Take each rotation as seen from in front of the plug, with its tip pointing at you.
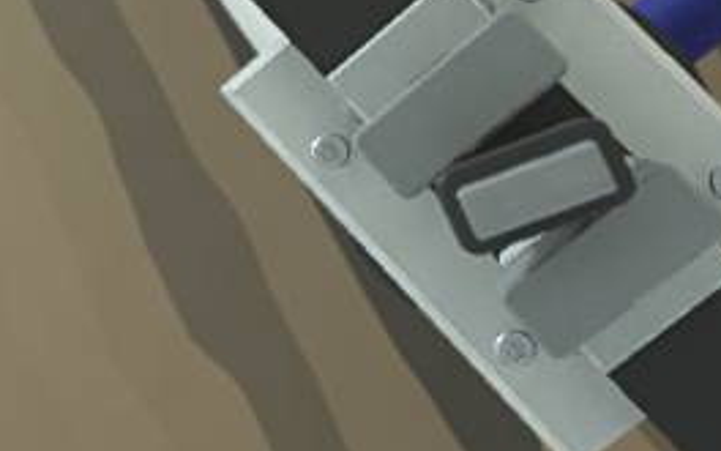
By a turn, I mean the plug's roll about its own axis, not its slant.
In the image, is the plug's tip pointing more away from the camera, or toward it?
Toward

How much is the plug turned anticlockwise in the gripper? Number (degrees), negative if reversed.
-19

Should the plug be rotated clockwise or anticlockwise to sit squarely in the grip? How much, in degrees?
19° anticlockwise
